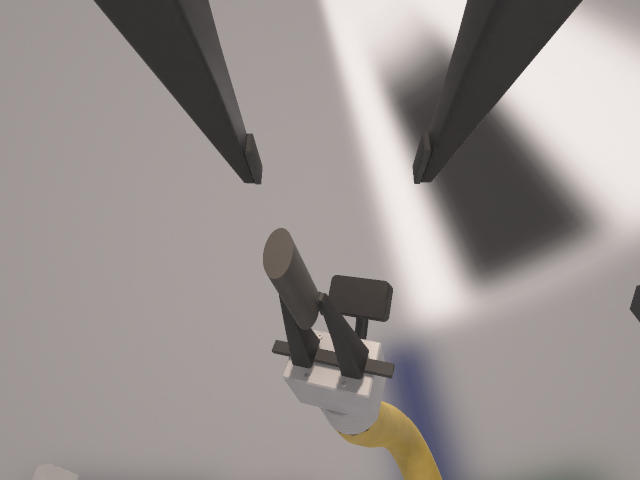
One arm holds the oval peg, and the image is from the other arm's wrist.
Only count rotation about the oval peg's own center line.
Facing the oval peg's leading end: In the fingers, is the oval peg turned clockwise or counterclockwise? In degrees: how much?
19° counterclockwise
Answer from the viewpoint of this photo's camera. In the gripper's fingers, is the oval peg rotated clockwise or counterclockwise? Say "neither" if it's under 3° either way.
counterclockwise
